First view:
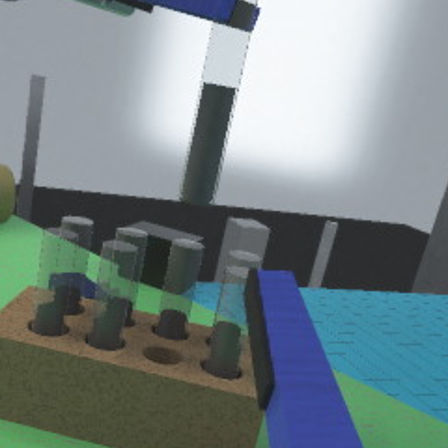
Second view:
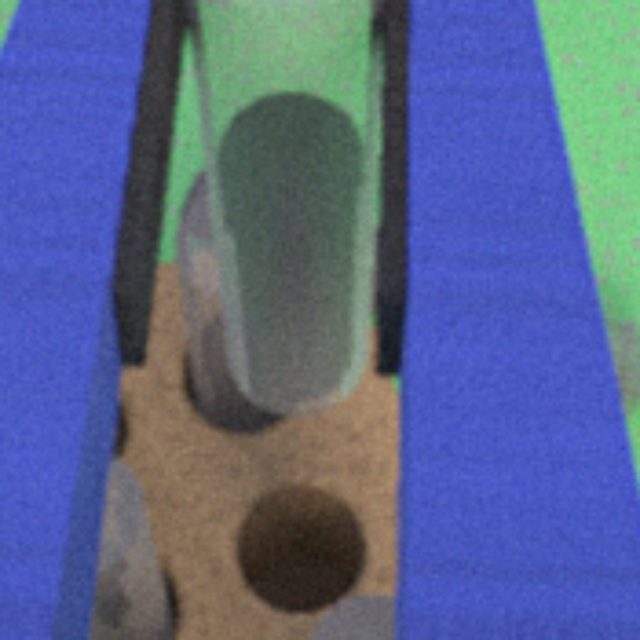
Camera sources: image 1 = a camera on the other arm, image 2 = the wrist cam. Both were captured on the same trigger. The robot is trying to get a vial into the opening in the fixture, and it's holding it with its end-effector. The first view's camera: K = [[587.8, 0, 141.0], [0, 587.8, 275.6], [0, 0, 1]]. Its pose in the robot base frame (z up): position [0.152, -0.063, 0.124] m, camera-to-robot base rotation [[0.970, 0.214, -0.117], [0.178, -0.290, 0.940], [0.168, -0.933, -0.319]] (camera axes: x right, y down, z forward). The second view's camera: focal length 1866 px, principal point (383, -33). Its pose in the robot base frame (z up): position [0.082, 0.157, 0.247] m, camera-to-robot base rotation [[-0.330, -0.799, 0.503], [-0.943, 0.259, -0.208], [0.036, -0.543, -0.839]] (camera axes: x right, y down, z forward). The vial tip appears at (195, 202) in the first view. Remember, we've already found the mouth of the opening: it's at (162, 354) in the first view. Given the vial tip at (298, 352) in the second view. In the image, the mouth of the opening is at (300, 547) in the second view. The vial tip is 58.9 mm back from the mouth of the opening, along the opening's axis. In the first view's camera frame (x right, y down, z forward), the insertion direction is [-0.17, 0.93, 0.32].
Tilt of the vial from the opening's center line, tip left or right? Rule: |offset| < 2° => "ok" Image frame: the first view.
ok

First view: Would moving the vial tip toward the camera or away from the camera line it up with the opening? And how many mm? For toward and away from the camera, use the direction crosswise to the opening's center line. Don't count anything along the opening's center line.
0 mm

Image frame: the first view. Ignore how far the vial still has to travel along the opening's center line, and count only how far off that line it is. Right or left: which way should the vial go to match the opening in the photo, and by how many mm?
Left, 1 mm

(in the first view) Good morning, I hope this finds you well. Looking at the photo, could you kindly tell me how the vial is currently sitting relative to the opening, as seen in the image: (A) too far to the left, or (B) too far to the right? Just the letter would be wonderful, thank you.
B
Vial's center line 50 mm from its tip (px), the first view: (227, 48)
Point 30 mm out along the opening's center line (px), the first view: (177, 279)
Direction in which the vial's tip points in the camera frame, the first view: [-0.17, 0.94, 0.31]
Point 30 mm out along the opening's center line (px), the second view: (300, 464)
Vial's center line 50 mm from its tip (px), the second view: (288, 78)
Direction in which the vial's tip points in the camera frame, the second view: [-0.02, 0.54, 0.84]
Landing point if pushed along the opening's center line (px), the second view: (299, 539)
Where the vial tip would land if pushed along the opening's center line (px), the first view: (164, 354)

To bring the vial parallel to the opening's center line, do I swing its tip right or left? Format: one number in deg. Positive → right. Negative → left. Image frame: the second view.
-1
